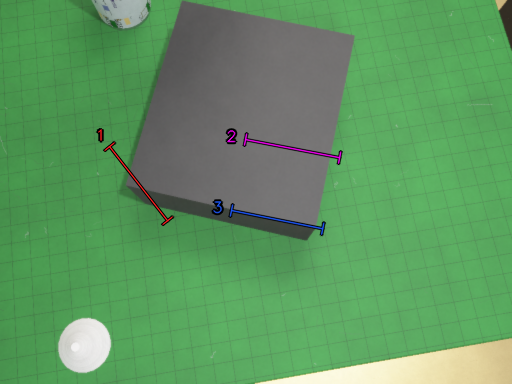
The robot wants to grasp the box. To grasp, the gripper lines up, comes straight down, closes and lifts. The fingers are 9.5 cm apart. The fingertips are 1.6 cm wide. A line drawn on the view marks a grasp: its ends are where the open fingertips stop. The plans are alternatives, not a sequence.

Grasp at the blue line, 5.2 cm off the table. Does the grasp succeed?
No

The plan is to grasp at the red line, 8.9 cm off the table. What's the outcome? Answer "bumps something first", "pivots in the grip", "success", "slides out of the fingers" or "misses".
misses
